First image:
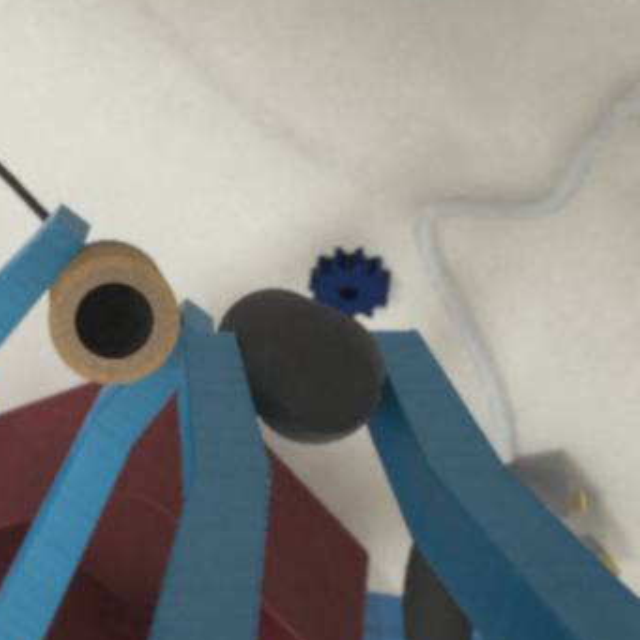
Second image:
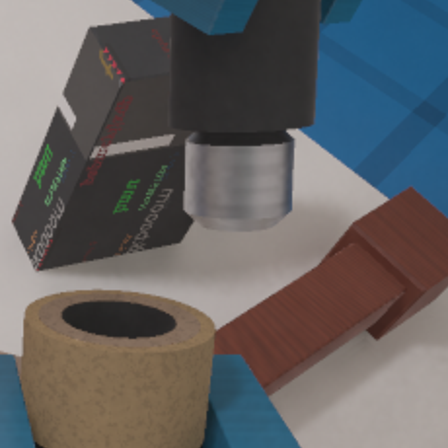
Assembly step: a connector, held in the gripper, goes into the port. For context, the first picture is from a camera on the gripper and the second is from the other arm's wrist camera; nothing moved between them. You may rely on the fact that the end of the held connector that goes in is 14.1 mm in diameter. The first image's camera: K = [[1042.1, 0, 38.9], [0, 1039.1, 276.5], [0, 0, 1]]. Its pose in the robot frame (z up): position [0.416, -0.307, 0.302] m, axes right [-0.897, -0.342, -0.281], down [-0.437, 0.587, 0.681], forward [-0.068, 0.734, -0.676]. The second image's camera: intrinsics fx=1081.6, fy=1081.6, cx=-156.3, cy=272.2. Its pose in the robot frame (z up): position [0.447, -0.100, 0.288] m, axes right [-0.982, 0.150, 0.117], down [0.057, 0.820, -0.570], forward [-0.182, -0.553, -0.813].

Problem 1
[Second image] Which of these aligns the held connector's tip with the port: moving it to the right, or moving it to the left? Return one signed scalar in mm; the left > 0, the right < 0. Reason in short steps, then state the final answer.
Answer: Leading end at (236, 224), port at (118, 318)
Gap along the axis ≈ 8.8 mm
Pushed straight in, it lands at (229, 284)
Its miss has a component of 107.6 px to the right
Scale that way ≈ 7.7 px/mm
Offset = 107.6 / 7.7 = 14.0 mm
Final answer: 14.0
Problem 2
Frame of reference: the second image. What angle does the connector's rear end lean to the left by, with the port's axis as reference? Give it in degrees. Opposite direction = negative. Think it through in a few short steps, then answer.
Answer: Leading end at (236, 224)
20 mm back along its center line: (241, 79)
If it were straight, that would be at (252, 80)
The difference has a component of 11.0 px to the left
At about 7.87 px/mm, that's 11.0 / 7.87 = 1.4 mm
Its rear end leans asin(1.4 / 20) = 4° that way, so its leading end points to the right
Final answer: 4
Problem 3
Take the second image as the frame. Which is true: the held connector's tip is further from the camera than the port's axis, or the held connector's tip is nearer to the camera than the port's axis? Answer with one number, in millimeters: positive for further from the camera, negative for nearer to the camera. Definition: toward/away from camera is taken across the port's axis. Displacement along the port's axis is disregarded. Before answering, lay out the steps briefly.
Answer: The second image: leading end at (236, 224), port at (118, 318)
The first image: leading end at (256, 333), port at (113, 321)
Let g be the gap along the axis, d the offset away from the second image's camera, and s the offset to the right in the second image
s ≈ 14.0 mm
In the second image it looks 14.6 mm out along the axis: 0.94 g + 0.33 d - 0.02 s = 14.6
In the first image it looks 23.2 mm across the axis (right is positive): 0.95 d + 0.32 s = 23.2
Solving: g = 8.9 mm, d = 19.7 mm
Final answer: 19.7
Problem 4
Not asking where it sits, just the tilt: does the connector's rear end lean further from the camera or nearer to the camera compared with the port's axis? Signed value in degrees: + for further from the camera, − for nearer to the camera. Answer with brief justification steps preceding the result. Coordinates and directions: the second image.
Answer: If it were straight, the connector would be seen about 76° from end-on
It's seen about 79° from end-on
Its rear end leans 79 - 76 = 3° further from the camera, so its leading end points nearer to the camera
Final answer: 3
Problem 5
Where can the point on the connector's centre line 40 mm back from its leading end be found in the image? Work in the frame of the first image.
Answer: (313, 375)
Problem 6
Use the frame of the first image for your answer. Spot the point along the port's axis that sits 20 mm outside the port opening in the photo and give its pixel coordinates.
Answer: (121, 347)
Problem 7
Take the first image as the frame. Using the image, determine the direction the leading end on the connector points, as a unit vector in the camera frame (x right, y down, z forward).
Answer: [0.01, -0.09, 1.00]
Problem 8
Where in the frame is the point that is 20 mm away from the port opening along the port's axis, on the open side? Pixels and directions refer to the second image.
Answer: (130, 166)
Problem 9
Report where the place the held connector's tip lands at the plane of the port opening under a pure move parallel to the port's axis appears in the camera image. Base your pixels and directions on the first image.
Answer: (246, 322)
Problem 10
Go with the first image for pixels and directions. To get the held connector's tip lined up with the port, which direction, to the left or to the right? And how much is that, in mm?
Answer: left, 24.2 mm
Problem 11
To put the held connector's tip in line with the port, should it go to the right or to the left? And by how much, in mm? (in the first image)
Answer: left, 24.2 mm
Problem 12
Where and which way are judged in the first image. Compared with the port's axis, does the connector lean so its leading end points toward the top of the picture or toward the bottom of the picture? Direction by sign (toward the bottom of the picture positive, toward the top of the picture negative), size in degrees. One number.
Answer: 5
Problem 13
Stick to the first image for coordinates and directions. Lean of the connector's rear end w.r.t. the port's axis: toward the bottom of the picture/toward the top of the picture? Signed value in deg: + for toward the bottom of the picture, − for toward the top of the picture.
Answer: -5
